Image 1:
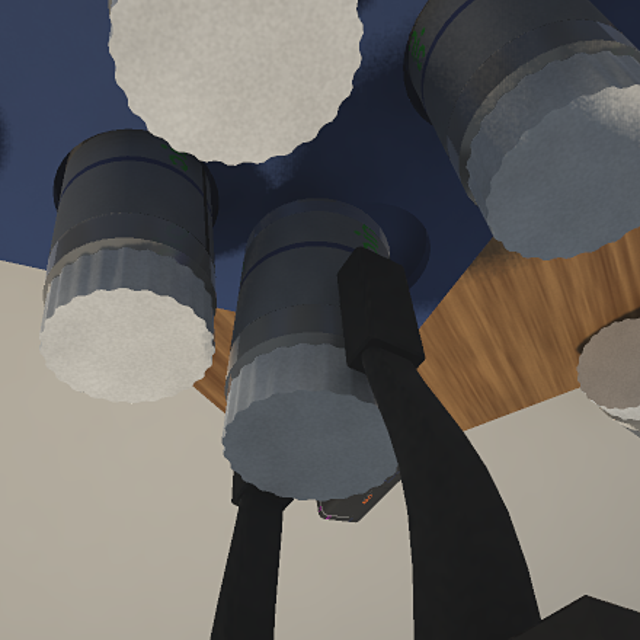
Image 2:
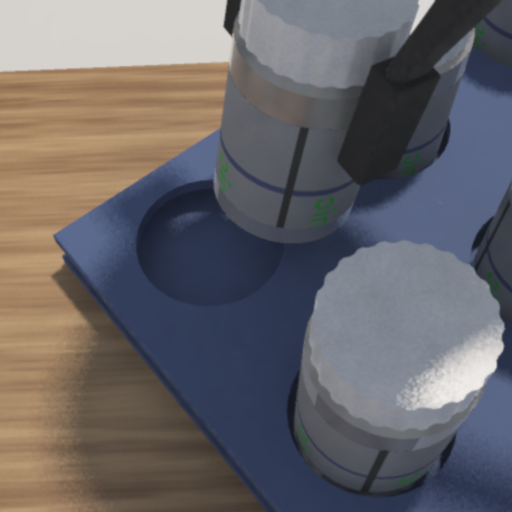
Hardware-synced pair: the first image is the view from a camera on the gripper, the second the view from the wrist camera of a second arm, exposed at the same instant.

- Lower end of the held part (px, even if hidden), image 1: [316, 256]
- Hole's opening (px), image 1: [359, 262]
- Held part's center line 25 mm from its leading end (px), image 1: [315, 319]
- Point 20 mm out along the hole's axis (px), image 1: [372, 309]
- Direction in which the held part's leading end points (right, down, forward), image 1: [0.06, -0.71, 0.70]
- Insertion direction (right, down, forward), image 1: [-0.10, -0.75, 0.65]
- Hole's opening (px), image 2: [209, 240]
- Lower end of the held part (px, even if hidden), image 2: [282, 192]
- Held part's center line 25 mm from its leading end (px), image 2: [299, 124]
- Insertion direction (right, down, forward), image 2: [0.04, 0.47, 0.88]
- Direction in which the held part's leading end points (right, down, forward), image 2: [-0.09, 0.55, 0.83]
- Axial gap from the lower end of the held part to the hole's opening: 13.6 mm
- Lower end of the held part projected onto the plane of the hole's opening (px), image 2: [281, 220]
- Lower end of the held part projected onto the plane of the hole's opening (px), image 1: [310, 225]
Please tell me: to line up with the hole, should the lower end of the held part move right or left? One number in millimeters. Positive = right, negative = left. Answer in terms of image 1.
11.2
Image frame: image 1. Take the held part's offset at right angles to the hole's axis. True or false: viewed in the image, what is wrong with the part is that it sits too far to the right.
False
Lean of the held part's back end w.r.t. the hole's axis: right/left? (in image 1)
Left
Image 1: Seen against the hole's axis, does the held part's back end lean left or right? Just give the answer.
Left
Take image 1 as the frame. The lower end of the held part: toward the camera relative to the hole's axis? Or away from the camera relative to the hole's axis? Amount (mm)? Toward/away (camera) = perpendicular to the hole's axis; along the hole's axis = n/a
18.4 mm toward
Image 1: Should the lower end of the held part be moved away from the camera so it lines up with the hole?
Yes
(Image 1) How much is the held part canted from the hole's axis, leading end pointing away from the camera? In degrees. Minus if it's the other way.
6
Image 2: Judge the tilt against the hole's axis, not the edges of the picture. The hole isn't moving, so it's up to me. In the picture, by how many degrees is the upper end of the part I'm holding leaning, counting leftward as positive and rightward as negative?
-8°
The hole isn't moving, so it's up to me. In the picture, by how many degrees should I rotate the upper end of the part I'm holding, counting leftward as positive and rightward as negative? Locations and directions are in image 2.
8°
